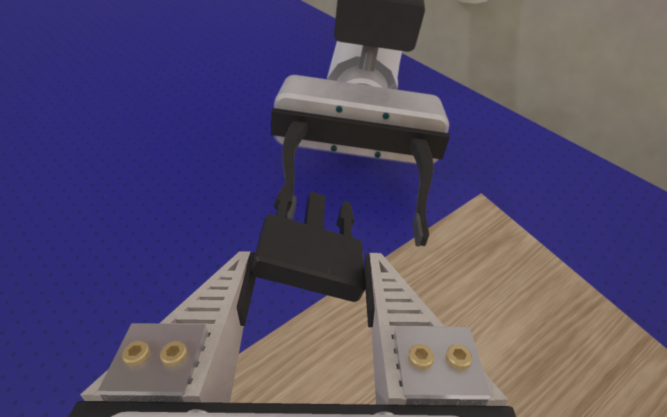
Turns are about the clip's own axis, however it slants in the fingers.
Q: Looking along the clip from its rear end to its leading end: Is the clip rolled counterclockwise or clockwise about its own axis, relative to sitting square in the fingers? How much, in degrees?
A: clockwise, 19°
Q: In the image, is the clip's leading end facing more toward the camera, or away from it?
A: away
